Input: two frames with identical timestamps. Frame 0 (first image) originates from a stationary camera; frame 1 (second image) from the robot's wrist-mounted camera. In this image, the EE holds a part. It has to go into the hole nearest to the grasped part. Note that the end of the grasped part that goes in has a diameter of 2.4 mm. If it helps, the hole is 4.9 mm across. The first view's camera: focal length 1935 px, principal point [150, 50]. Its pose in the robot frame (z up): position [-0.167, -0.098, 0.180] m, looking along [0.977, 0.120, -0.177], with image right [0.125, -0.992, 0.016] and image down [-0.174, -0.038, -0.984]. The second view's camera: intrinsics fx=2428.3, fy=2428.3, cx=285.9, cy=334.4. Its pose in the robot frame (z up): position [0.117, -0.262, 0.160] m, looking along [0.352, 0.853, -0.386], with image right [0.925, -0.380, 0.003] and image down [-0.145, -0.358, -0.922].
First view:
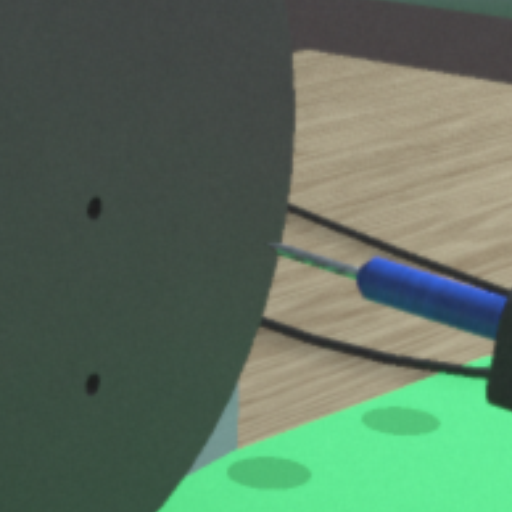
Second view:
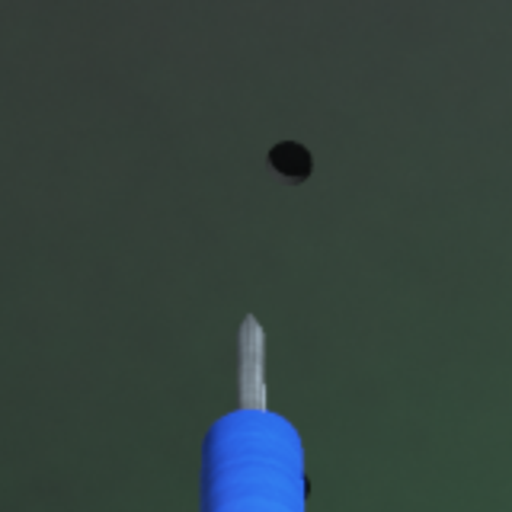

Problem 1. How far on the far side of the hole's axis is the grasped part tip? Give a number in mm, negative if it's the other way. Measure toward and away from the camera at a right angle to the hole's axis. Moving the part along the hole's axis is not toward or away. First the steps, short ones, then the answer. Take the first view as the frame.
The first view: tip at [265, 244], hole at [94, 208]
The second view: tip at [249, 314], hole at [289, 163]
Let g be the gap along the axis, d the offset away from the first view's camera, and s the offset downward in the first view
s ≈ 0.1 mm
In the first view it looks 33.3 mm out along the axis: 0.81 g + 0.59 d = 33.3
In the second view it looks 1.0 mm across the axis (right is positive): 1.0 d - 0.01 s = 1.0
Solving: g = 40.4 mm, d = 1.0 mm
So: 1.0
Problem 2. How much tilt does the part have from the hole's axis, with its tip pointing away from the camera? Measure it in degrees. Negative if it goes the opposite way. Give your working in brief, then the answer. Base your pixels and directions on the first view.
Tip at [265, 244]
30 mm back along its center line: [412, 291]
If it were straight, that would be at [405, 273]
The difference has a component of 12.5 px farther from the camera
At about 2.46 px/mm, that's 12.5 / 2.46 = 5.1 mm
Its tail end leans asin(5.1 / 30) = 10° that way, so its tip points closer to the camera
So: -10
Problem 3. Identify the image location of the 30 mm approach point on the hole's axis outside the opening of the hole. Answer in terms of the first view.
[218, 234]
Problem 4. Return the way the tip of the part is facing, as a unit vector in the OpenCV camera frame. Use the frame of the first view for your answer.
[-0.87, -0.24, 0.43]
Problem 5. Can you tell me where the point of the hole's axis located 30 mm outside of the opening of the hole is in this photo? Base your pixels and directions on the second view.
[253, 267]
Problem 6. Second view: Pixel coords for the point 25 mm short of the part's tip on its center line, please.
[251, 475]
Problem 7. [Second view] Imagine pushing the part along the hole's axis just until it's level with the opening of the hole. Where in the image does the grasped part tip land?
[297, 167]
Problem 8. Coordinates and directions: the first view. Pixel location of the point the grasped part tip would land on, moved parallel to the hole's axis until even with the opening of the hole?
[97, 210]
